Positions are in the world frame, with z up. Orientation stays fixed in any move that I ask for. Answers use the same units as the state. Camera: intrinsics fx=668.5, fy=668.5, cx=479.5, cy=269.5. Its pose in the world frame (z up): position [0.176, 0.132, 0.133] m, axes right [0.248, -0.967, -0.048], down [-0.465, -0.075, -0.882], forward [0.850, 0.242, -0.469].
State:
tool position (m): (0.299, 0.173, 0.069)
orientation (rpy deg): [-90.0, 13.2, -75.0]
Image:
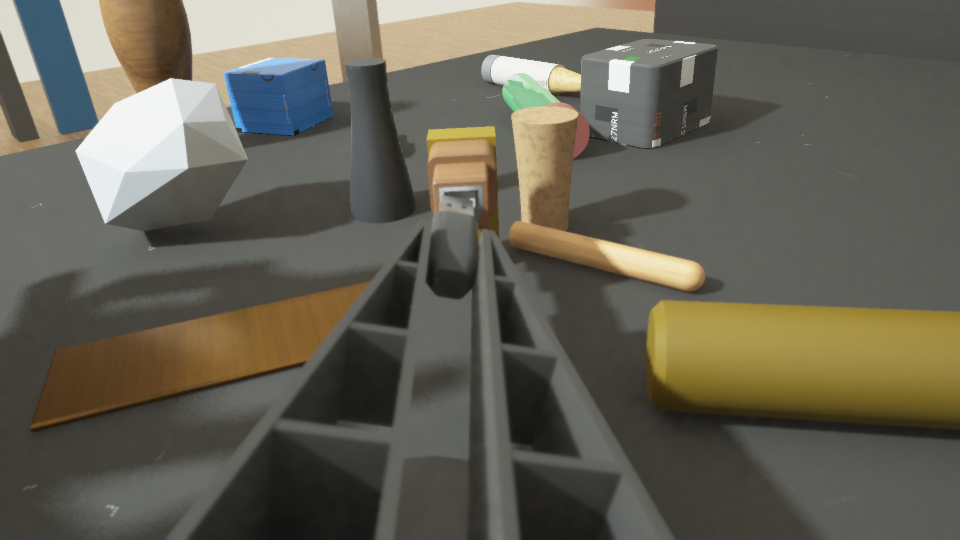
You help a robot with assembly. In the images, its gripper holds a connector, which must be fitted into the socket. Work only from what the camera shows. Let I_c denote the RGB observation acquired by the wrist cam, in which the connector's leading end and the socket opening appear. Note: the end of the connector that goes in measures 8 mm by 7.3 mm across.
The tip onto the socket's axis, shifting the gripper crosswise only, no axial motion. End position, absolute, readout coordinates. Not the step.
(0.299, 0.171, 0.070)
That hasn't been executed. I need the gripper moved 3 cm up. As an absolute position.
(0.299, 0.173, 0.099)
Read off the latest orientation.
[-90.0, 13.2, -75.0]
